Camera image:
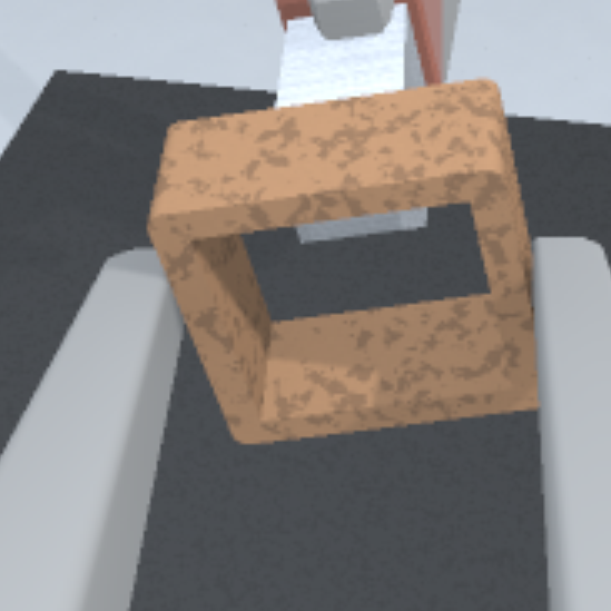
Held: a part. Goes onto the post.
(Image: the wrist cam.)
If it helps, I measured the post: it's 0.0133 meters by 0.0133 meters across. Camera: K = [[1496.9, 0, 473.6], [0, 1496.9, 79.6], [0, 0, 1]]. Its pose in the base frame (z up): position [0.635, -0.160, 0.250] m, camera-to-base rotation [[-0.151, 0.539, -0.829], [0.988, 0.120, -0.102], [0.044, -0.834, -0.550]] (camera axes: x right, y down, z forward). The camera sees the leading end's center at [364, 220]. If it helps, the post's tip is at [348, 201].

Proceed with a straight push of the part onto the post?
Yes. It's lined up and straight, so push it straight on.
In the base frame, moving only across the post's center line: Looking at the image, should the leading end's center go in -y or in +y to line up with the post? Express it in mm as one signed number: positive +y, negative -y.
-2
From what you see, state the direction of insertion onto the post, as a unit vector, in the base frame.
[-0.98, -0.17, 0.08]
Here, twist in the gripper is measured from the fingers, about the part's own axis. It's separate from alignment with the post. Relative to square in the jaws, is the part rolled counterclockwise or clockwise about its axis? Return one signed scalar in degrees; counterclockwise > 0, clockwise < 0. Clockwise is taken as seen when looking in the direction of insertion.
7.5
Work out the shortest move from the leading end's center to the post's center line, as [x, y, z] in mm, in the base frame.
[0.2, -1.7, -1.4]
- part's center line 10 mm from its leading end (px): [360, 295]
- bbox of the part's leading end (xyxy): [163, 74, 543, 347]
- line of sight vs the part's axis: 43.3°
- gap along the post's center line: 4 mm
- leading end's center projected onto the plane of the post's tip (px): [365, 191]
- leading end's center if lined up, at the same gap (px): [346, 231]
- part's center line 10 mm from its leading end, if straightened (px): [359, 295]
